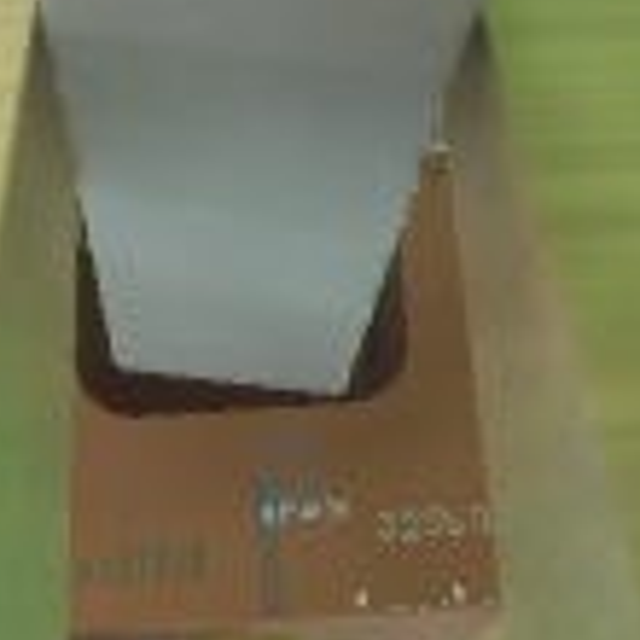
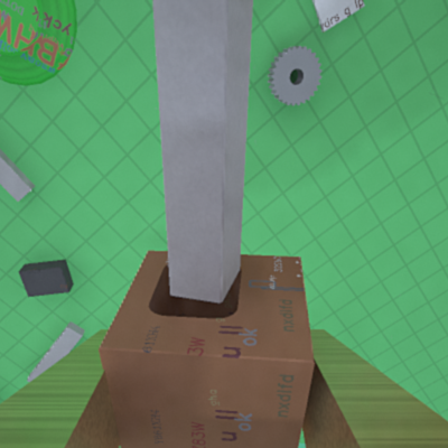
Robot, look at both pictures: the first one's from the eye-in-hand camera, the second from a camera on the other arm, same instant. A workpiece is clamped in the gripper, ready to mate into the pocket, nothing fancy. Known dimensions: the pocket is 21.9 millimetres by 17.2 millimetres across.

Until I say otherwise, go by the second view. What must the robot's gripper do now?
Turn the workpiece 11 degrees counterclockwise, as seen from its tail end. Then slide it straight in.

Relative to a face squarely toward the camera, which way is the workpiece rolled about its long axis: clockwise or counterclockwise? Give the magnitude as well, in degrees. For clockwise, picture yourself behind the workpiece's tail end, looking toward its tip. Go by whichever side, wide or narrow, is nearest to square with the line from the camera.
Clockwise, 17 degrees
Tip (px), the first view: [238, 302]
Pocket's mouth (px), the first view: [236, 279]
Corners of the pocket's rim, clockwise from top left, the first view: [66, 165], [389, 143], [414, 398], [75, 422]
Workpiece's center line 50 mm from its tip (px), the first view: [254, 63]
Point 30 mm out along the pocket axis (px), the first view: [223, 152]
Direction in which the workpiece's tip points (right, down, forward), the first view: [-0.01, 0.37, 0.93]
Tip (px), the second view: [206, 281]
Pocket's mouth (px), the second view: [197, 286]
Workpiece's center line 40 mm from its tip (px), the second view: [206, 35]
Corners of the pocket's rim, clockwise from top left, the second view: [166, 260], [242, 263], [236, 320], [144, 314]
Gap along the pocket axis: 1.4 mm
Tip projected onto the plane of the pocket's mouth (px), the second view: [206, 287]
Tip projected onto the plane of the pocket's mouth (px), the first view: [239, 307]
